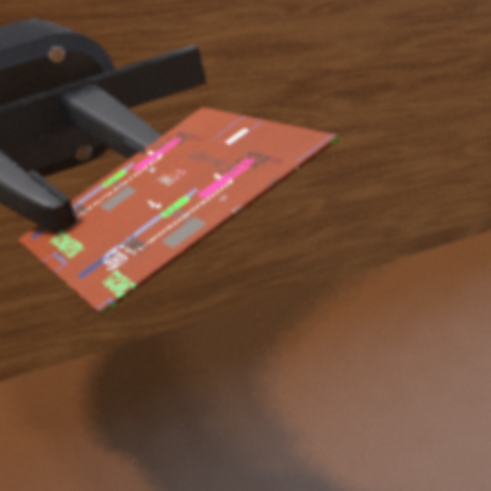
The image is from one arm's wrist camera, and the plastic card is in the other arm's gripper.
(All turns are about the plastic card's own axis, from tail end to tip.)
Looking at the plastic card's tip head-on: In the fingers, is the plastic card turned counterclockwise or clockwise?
Counterclockwise
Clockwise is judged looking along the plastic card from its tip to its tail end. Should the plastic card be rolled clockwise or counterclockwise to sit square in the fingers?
Clockwise
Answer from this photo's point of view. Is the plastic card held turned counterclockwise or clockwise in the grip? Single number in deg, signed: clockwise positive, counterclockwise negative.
-17
